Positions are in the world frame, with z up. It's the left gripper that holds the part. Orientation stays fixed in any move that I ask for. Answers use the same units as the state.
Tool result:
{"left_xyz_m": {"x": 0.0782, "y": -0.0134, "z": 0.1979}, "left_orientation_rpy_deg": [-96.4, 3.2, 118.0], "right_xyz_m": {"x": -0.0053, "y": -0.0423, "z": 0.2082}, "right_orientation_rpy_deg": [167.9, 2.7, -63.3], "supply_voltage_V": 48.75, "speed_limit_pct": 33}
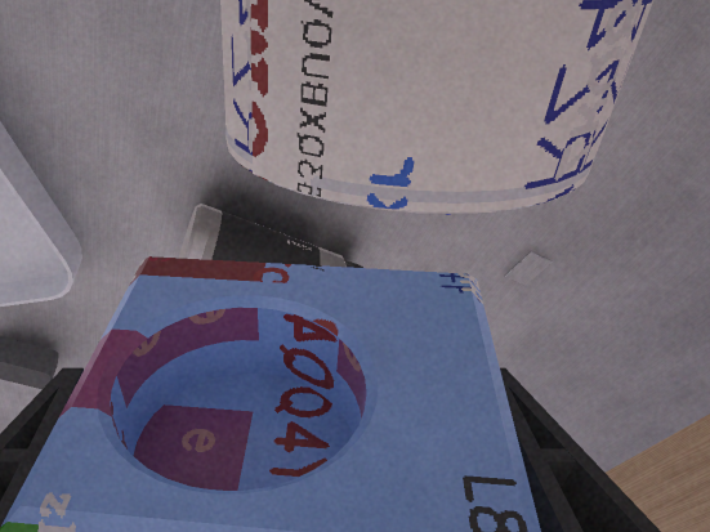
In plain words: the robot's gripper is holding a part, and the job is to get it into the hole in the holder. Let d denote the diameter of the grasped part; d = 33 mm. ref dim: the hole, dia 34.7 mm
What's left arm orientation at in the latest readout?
[-96.4, 3.2, 118.0]

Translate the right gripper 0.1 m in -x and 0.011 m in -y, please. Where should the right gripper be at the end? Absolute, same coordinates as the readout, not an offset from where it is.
{"x": -0.1053, "y": -0.0533, "z": 0.2082}
